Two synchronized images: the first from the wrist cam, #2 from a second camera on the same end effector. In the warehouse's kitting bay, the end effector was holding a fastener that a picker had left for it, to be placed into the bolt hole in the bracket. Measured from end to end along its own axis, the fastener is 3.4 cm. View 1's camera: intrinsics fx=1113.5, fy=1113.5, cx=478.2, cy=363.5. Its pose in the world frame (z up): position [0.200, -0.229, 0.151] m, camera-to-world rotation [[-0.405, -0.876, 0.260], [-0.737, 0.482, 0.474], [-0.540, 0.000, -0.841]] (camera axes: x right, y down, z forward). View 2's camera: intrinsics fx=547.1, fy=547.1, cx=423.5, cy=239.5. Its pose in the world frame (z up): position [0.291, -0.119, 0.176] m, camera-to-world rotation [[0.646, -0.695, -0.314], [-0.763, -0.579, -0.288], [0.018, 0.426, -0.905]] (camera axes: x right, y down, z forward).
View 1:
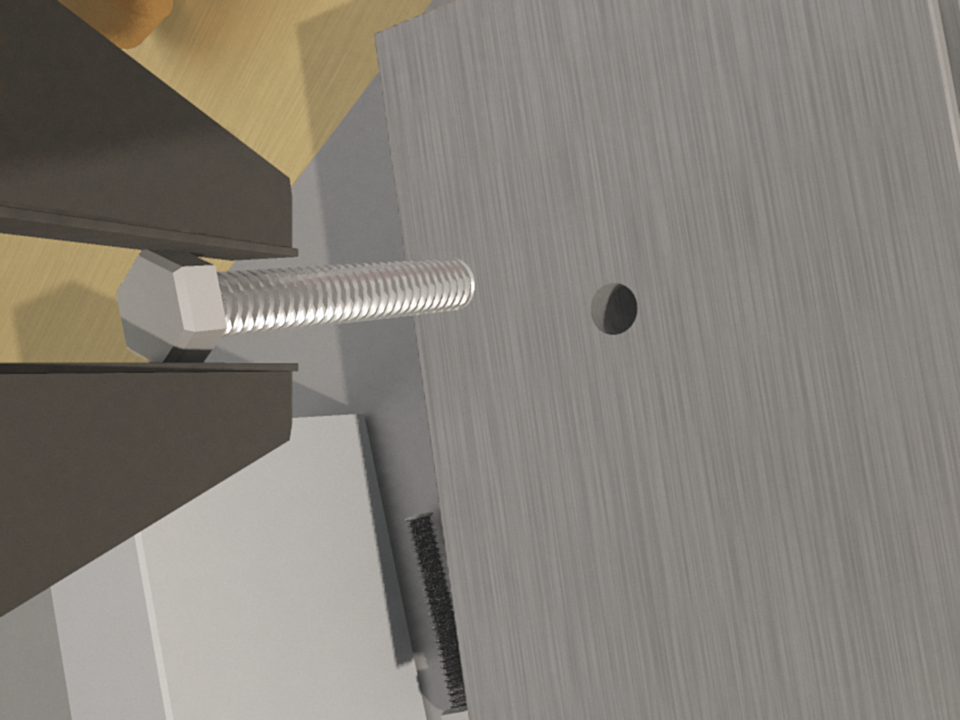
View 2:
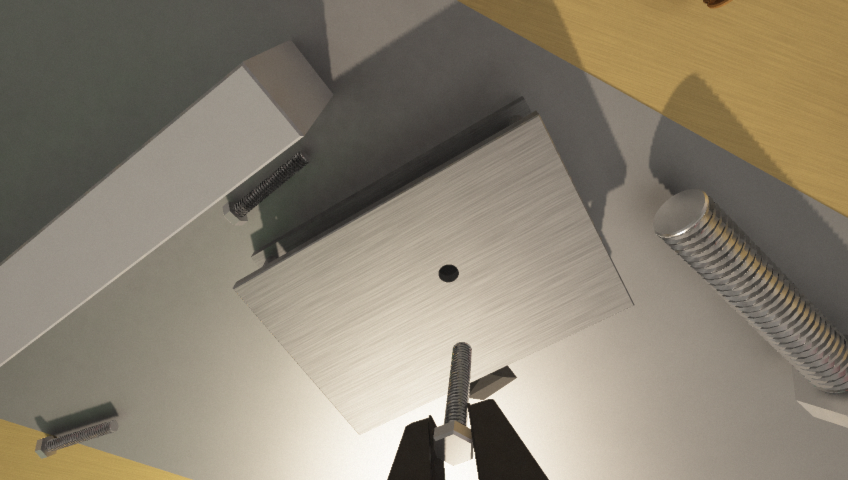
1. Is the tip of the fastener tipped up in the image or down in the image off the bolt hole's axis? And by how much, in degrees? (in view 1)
7° up

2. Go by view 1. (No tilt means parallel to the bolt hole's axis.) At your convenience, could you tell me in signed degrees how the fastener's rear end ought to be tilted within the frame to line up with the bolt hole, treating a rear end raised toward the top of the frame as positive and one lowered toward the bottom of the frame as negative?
+7°

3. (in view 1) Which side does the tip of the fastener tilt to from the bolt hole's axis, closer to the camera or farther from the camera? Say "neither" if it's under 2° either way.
Closer

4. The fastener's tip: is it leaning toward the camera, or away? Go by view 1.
toward

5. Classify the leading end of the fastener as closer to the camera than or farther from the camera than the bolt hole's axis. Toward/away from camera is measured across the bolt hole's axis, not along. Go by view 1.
Closer

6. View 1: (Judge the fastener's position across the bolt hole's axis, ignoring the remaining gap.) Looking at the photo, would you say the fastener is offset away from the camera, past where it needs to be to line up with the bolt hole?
No

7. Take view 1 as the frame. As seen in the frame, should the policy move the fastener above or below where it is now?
Below

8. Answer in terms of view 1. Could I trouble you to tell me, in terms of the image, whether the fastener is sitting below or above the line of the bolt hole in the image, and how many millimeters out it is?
Above, 1 mm
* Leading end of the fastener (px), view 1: (455, 284)
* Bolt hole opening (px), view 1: (613, 308)
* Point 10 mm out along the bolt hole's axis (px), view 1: (575, 305)
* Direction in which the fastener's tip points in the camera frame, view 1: [0.61, -0.11, 0.79]
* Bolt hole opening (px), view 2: (448, 273)
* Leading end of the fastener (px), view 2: (462, 349)
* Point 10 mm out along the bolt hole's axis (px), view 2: (450, 289)
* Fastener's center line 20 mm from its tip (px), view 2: (457, 401)
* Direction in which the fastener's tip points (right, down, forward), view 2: [0.12, -0.39, 0.92]
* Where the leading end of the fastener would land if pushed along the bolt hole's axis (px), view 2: (452, 277)
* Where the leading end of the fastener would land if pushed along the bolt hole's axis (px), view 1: (626, 302)
